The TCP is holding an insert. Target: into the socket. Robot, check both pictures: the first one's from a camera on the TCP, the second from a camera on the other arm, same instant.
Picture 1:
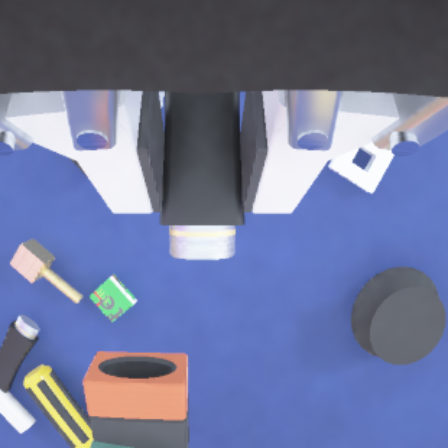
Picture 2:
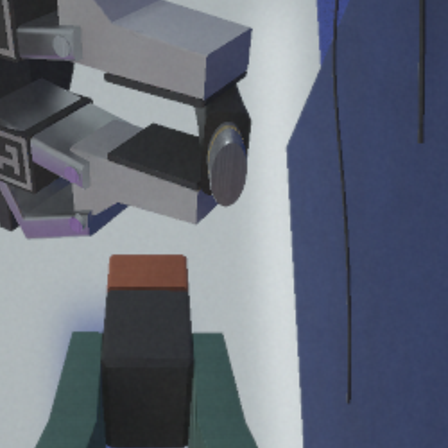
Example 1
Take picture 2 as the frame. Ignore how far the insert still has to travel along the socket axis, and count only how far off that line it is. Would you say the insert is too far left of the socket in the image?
No
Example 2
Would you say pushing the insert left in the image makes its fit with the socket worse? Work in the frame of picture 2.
No
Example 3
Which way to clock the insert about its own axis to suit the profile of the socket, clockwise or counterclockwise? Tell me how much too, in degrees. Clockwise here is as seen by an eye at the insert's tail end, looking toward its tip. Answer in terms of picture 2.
0°
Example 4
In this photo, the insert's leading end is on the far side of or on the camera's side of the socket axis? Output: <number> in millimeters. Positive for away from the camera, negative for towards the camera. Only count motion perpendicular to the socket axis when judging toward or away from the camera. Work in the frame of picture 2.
-12
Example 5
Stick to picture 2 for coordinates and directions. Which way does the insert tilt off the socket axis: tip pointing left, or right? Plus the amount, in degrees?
0°
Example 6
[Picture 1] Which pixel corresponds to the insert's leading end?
(202,255)
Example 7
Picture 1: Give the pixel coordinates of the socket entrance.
(137,366)
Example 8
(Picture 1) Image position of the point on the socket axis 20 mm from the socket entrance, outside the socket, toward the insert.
(131,280)
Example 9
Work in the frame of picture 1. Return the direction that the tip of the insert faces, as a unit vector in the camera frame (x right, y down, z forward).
[0.00, 0.96, 0.28]
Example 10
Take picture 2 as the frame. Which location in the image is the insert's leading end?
(228,175)
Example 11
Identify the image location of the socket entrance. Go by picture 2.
(147,299)
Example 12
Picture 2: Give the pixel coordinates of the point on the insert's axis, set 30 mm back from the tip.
(216,109)
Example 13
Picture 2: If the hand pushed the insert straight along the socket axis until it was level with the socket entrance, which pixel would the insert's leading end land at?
(240,238)
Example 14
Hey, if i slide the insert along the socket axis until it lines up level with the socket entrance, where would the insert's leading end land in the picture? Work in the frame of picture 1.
(202,335)
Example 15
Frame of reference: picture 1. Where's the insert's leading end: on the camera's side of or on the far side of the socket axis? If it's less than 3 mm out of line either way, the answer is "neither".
far side
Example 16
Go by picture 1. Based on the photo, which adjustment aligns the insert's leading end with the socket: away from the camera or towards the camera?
towards
